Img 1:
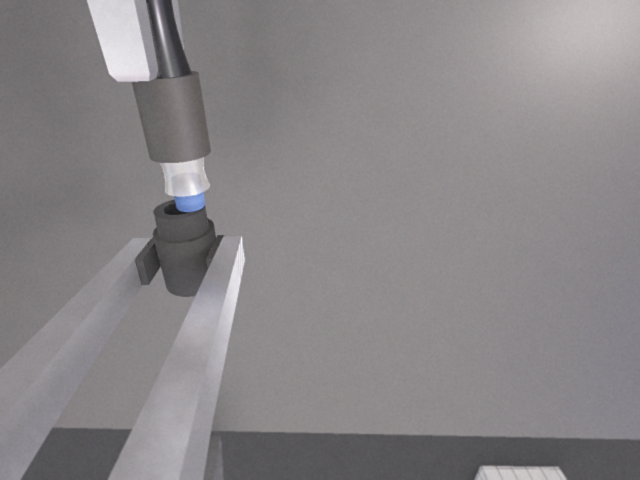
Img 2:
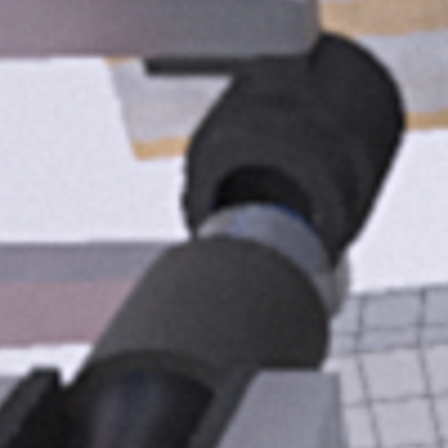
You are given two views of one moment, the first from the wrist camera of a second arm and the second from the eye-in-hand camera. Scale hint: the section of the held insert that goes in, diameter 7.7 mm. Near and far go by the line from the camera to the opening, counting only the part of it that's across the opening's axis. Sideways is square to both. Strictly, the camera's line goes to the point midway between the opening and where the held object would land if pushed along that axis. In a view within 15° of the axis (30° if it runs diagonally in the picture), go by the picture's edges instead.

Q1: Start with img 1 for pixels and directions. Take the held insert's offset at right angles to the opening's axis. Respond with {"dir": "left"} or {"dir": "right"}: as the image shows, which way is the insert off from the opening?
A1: {"dir": "right"}

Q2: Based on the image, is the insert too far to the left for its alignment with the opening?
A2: No
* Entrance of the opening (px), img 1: (179, 208)
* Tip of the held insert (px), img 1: (191, 206)
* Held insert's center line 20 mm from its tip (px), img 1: (177, 134)
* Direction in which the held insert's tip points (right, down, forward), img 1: [0.02, 0.87, 0.49]
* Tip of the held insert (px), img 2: (275, 246)
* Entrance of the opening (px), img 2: (262, 212)
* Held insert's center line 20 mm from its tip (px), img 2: (216, 354)
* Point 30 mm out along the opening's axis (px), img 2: (163, 381)
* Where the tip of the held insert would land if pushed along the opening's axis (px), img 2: (276, 245)
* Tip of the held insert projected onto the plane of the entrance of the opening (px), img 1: (191, 206)
